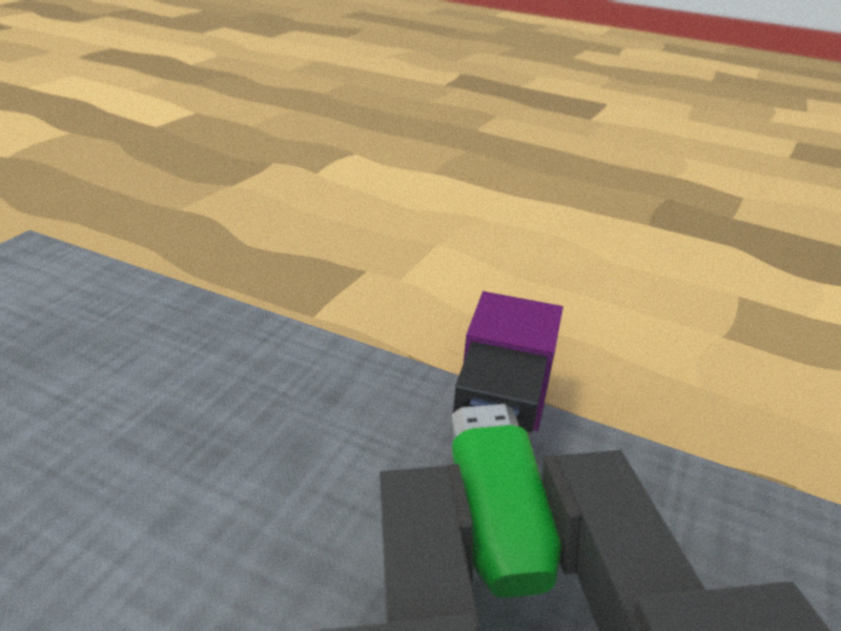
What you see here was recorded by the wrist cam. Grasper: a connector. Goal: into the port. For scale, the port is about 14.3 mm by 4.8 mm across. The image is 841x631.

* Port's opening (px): (493, 410)
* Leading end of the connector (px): (482, 412)
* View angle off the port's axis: 43°
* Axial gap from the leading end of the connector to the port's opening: 2.7 mm
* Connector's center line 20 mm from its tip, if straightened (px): (462, 478)
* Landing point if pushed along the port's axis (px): (484, 404)
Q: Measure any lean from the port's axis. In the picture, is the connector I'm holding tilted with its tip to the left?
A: Yes
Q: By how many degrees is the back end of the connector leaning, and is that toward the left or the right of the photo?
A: 21°, toward the right.
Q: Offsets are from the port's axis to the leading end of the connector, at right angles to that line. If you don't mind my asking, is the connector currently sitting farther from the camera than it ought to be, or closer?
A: closer
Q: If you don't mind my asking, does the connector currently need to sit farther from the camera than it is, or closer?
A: farther
